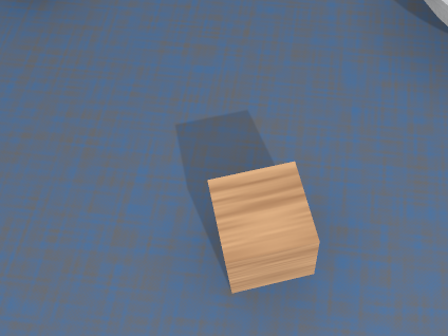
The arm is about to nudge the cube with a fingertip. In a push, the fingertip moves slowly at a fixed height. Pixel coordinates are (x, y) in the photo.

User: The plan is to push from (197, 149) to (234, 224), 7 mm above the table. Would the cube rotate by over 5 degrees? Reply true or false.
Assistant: true
